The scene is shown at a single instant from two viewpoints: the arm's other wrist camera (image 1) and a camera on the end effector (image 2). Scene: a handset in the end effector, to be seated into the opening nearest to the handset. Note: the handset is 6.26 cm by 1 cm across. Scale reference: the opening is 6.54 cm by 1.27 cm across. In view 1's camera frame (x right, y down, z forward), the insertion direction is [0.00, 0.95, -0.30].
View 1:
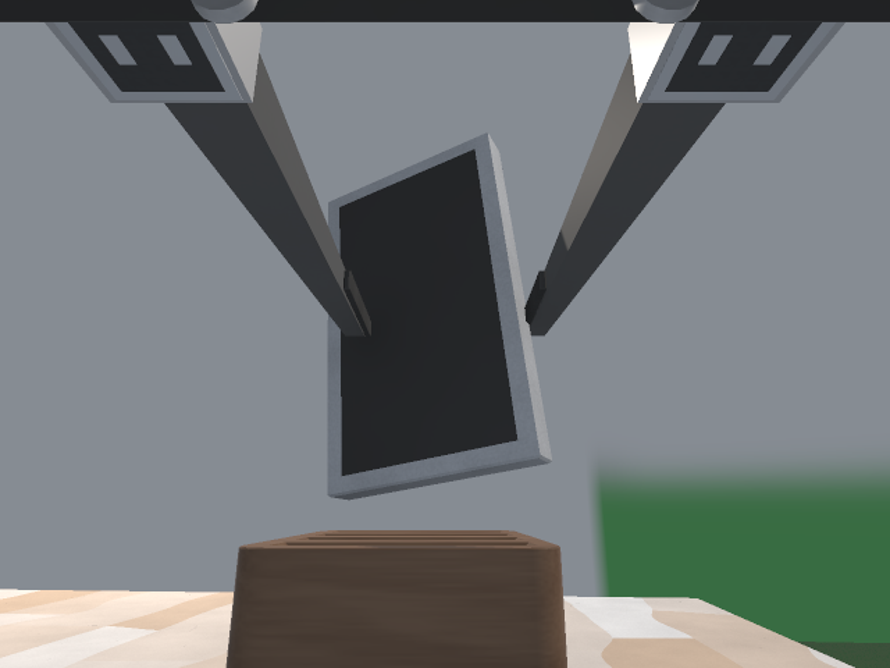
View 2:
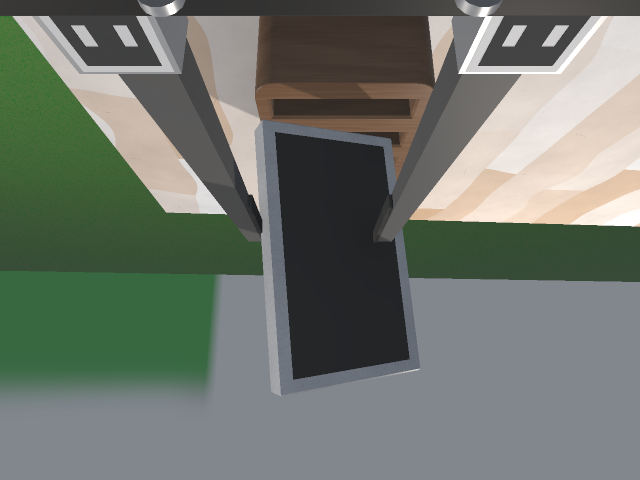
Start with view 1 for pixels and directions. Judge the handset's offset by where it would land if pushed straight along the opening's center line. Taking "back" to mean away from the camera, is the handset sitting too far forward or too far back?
too far forward

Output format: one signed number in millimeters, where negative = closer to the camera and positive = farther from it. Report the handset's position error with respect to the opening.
-4.6
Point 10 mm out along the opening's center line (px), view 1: (406, 503)
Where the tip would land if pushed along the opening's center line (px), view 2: (326, 103)

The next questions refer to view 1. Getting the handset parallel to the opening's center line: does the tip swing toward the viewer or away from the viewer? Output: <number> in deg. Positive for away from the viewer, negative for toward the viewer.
8

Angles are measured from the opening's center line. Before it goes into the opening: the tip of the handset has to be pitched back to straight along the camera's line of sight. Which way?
Away from the lens
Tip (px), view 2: (326, 133)

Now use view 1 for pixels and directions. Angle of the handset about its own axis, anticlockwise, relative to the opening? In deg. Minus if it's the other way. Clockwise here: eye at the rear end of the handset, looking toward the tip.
-27

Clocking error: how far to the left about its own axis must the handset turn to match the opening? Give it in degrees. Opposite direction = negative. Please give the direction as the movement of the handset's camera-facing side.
-27

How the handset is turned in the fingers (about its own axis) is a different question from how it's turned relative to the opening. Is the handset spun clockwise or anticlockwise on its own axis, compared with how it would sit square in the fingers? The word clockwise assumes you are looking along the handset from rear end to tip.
Clockwise
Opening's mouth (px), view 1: (405, 543)
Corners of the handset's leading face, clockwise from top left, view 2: (263, 119), (388, 138), (378, 145), (256, 129)
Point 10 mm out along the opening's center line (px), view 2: (343, 128)
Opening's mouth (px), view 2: (342, 109)
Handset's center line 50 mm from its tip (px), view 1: (421, 314)

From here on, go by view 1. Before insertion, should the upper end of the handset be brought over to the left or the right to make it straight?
right

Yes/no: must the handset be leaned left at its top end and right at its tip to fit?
no
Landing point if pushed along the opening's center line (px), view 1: (433, 544)
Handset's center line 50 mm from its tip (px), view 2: (337, 245)
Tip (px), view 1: (434, 481)

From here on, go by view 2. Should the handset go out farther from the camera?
Yes

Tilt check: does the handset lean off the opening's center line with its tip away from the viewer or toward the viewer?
Toward

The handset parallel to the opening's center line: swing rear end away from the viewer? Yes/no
No
